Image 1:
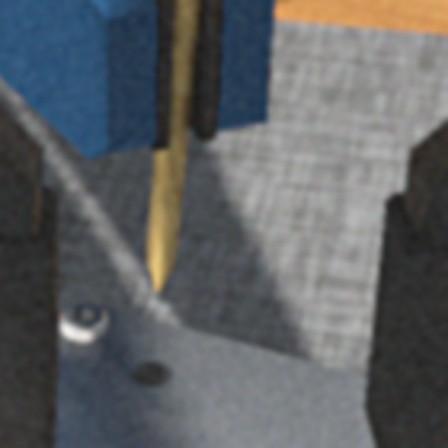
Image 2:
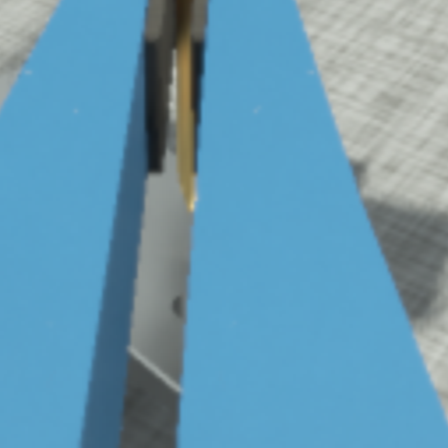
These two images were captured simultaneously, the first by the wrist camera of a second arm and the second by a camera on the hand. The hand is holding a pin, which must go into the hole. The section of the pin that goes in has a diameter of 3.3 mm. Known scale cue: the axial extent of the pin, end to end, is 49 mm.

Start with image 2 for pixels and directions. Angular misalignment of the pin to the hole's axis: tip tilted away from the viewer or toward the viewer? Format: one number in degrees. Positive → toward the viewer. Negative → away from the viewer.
8.1
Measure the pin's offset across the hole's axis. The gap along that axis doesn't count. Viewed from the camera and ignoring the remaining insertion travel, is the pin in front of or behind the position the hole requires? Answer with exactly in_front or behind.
behind
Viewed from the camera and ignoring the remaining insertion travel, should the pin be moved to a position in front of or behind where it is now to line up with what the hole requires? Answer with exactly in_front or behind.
in_front
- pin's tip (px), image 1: (158, 290)
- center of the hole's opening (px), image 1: (152, 374)
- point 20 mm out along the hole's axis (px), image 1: (153, 233)
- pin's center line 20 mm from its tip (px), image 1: (170, 148)
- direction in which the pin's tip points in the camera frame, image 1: [-0.03, 0.69, 0.72]
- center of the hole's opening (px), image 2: (190, 305)
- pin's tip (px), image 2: (190, 211)
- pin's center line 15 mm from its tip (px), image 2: (189, 102)
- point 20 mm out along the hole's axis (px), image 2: (188, 174)
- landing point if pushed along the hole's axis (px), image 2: (191, 297)
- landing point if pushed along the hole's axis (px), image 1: (156, 382)
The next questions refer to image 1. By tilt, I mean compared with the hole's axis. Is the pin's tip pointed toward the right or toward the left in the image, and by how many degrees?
Toward the left, 3.1°
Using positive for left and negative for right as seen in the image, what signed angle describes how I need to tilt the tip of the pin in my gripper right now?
-3.1°
